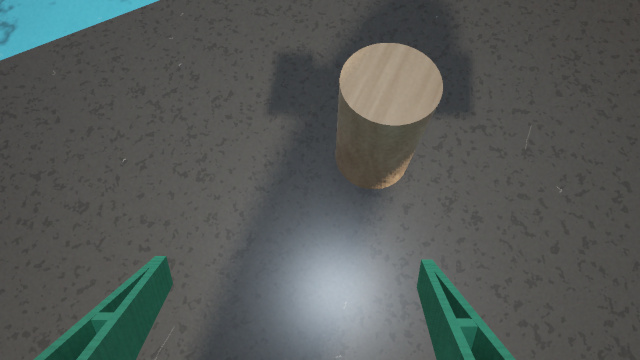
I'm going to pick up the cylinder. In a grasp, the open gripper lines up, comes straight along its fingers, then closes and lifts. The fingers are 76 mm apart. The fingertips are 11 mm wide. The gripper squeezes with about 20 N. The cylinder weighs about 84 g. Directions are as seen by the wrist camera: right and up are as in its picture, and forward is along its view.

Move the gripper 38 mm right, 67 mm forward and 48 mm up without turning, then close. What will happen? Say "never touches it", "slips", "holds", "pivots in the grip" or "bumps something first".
slips

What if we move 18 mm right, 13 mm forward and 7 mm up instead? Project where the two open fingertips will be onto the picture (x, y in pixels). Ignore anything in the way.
(238, 239) and (460, 241)
